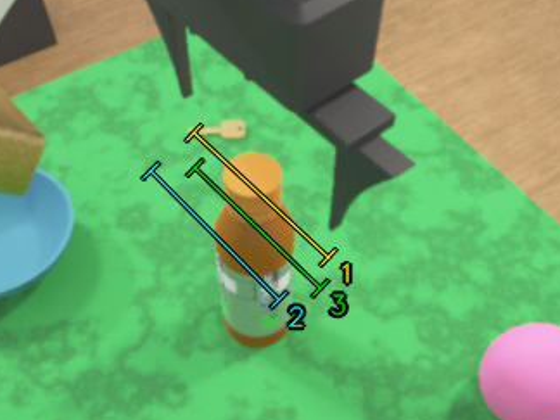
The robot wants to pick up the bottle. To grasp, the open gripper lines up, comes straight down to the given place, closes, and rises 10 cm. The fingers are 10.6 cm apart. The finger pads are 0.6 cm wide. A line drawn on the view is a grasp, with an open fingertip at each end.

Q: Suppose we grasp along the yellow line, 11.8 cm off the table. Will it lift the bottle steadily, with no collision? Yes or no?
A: Yes
